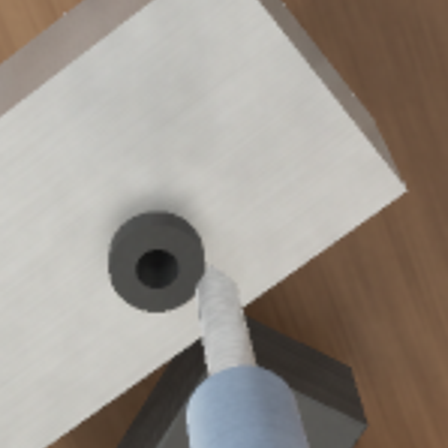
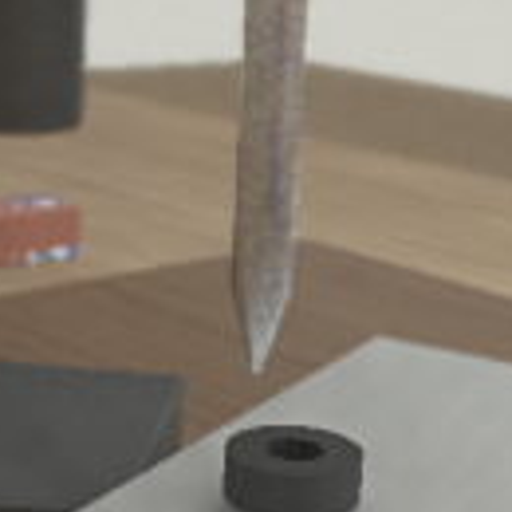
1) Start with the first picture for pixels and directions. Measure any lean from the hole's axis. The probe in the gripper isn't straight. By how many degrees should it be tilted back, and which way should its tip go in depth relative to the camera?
2°, tip toward the camera

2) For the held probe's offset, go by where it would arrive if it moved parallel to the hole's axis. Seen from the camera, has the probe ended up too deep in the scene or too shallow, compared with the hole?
Too shallow

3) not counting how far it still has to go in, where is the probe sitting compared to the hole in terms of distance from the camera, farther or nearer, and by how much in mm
nearer, 4.5 mm

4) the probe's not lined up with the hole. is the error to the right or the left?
to the right

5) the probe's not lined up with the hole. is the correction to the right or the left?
to the left

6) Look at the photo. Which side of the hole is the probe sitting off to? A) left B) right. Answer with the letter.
B

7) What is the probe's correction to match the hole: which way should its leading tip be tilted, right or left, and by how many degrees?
Right, 2 degrees

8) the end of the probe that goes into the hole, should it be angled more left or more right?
right

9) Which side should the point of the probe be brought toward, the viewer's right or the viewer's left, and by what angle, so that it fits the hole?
The viewer's right, 2°
